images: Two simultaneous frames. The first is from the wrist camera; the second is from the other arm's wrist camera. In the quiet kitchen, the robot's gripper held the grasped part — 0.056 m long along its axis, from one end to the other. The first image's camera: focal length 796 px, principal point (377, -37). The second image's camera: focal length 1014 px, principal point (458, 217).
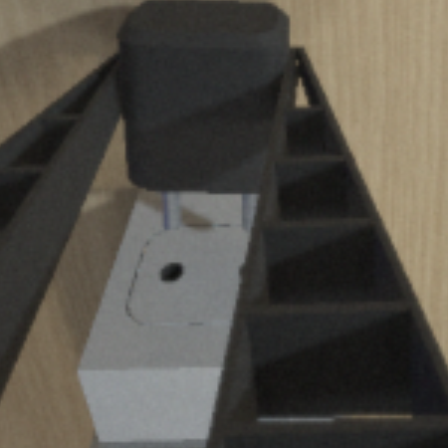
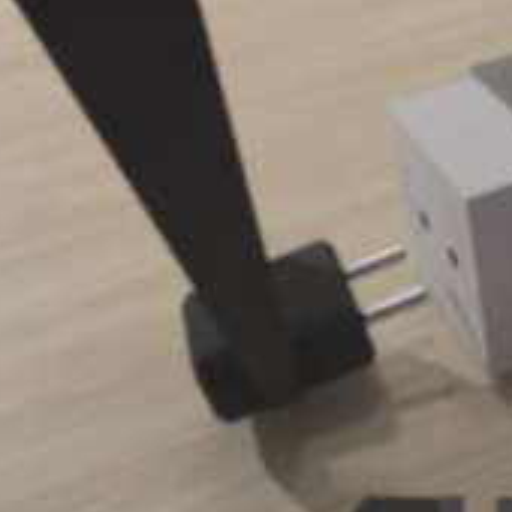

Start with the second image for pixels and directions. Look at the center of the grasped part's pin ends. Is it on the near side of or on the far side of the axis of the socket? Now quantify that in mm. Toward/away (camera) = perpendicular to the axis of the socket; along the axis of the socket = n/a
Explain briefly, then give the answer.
The second image: tip at (415, 271), socket at (438, 238)
The first image: tip at (211, 226), socket at (211, 271)
Let g be the gap along the axis, d the offset away from the second image's camera, and s the offset downward in the second image
s ≈ 5.7 mm
In the second image it looks 8.1 mm out along the axis: 0.97 g + 0.24 d = 8.1
In the first image it looks 2.0 mm across the axis (right is positive): 0.95 d - 0.33 s = 2.0
Solving: g = 7.3 mm, d = 4.1 mm
Final answer: far side, 4.1 mm

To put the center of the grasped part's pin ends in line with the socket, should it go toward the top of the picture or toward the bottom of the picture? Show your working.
Tip at (415, 271), socket at (438, 238)
Gap along the axis ≈ 7.3 mm
Pushed straight in, it lands at (442, 261)
Its miss has a component of 23.1 px toward the bottom of the picture
Scale that way ≈ 4.04 px/mm
Offset = 23.1 / 4.04 = 5.7 mm
Final answer: up

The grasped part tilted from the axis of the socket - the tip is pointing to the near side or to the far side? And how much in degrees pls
near side, 8°

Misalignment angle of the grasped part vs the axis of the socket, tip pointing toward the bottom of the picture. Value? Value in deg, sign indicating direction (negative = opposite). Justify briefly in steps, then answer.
Tip at (415, 271)
50 mm back along its center line: (223, 350)
If it were straight, that would be at (218, 340)
The difference has a component of 11.6 px toward the bottom of the picture
At about 4.2 px/mm, that's 11.6 / 4.2 = 2.8 mm
Its back end leans asin(2.8 / 50) = 3° that way, so its tip points toward the top of the picture
Final answer: -3
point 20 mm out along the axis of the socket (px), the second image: (362, 265)
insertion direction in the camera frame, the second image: [0.91, -0.31, 0.27]
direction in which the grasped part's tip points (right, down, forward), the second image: [0.92, -0.37, 0.13]
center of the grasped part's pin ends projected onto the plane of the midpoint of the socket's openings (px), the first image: (215, 248)

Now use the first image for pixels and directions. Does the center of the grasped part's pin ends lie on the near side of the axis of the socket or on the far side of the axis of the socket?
far side
